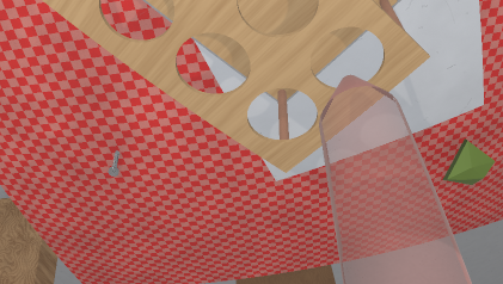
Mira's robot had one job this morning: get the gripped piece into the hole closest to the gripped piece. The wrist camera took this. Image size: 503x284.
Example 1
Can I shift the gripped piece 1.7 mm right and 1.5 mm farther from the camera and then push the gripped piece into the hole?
Not yet. Tilt the gripped piece's back end 3 degrees farther from the camera, pivoting on its leading end. Then make that move, and guide it straight in.
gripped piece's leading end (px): [349, 82]
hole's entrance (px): [347, 60]
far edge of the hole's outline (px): [355, 89]
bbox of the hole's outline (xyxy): [310, 27, 384, 91]
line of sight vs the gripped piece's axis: 33 degrees
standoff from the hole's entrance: 17.7 mm
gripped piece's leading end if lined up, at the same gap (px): [354, 84]
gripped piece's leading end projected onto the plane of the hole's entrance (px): [343, 58]
